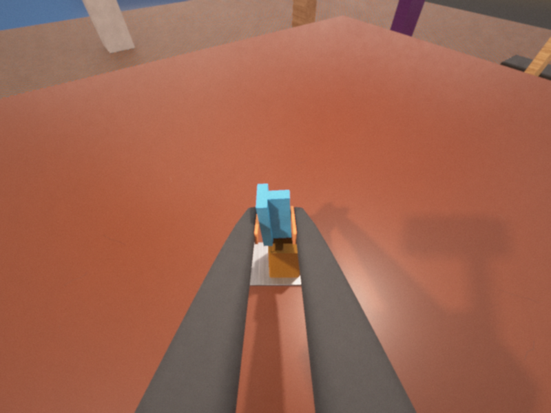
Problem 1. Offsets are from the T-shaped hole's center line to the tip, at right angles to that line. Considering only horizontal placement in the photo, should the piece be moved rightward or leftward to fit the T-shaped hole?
It should be moved rightward.

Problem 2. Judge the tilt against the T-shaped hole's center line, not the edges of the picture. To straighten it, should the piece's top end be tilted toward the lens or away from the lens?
Toward the lens, 2 degrees.

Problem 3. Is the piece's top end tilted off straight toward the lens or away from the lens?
Away from the lens, 2 degrees.

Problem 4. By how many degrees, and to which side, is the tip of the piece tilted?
4° to the right

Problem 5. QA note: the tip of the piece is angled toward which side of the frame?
Right
